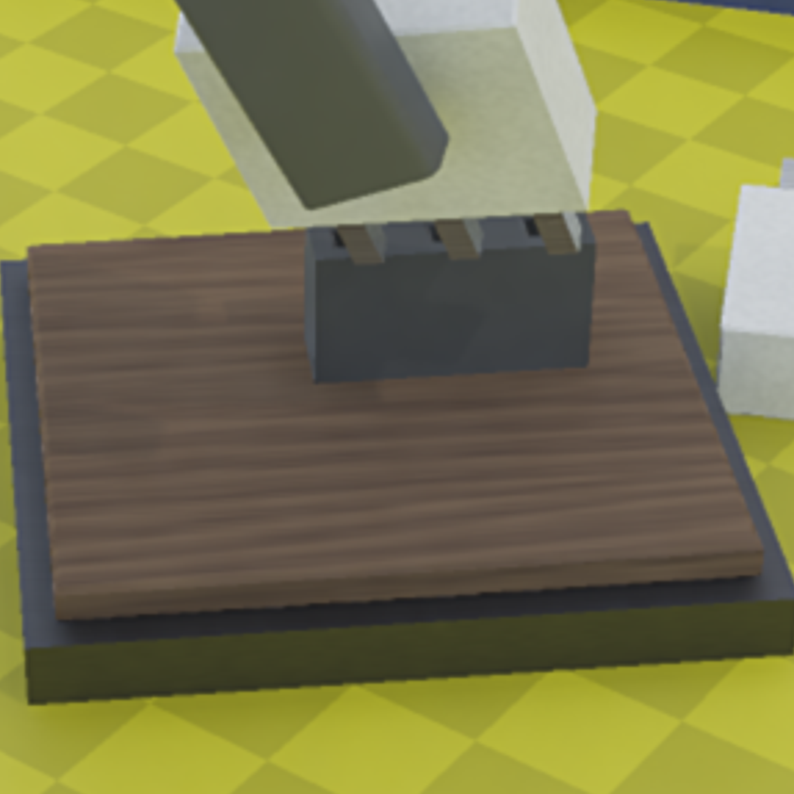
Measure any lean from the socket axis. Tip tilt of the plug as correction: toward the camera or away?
As correction, the tip should be tilted 28° toward the camera.
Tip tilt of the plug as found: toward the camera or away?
As found, the tip is tilted 28° away from the camera.
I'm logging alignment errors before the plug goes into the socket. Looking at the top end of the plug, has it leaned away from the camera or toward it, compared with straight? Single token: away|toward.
toward
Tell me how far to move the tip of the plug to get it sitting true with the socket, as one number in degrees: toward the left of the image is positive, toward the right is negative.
15°
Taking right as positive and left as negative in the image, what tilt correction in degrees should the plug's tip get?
-15°
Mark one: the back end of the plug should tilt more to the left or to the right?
right
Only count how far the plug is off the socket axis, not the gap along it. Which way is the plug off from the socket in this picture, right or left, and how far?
Right, 1.5 mm
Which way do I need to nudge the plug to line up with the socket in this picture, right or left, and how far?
Left, 1.5 mm
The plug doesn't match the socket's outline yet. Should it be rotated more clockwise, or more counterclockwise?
It should be rotated more counterclockwise.
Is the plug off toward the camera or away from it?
toward
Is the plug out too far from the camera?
No
